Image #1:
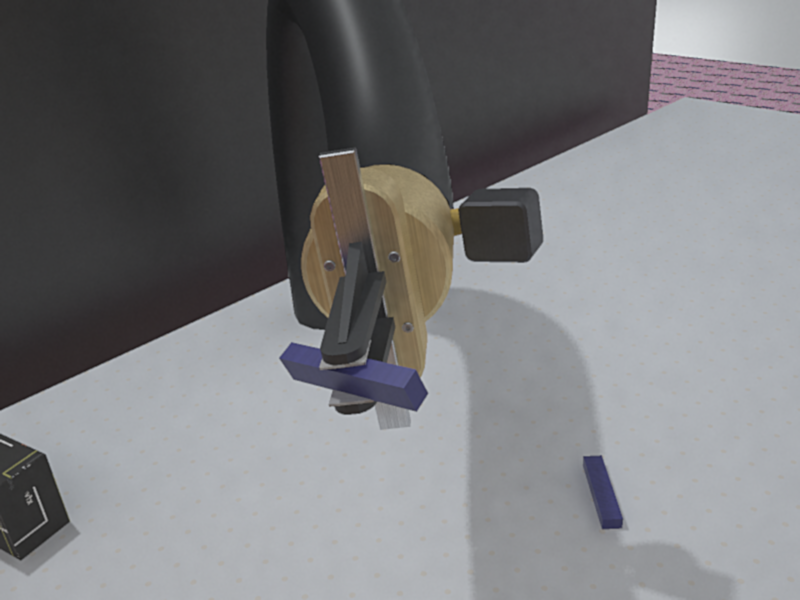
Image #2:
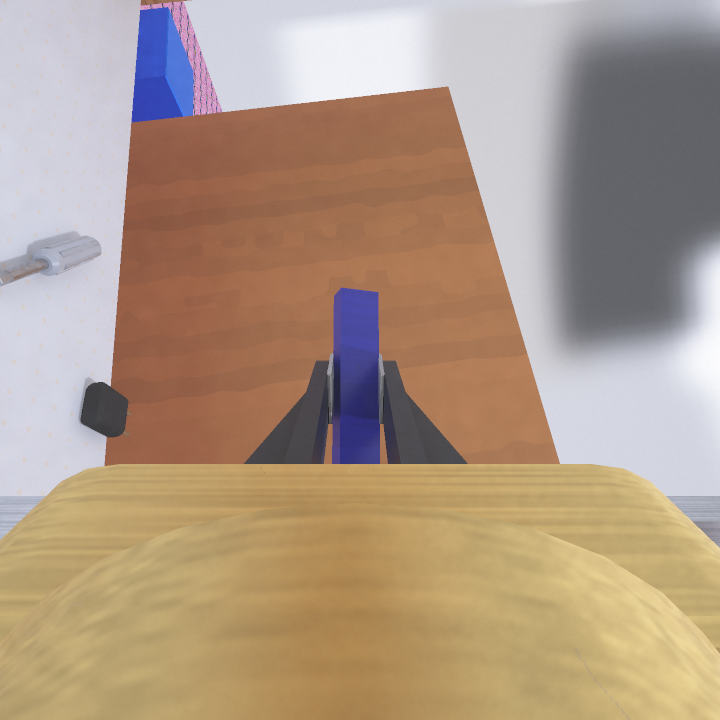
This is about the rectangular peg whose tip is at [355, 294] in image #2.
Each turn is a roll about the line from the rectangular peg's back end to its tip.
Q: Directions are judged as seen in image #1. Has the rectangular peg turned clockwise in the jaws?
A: no

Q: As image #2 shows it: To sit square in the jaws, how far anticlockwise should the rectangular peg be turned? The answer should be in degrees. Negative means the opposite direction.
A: 19

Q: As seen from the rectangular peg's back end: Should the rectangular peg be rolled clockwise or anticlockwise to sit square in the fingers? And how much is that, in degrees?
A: 19° anticlockwise
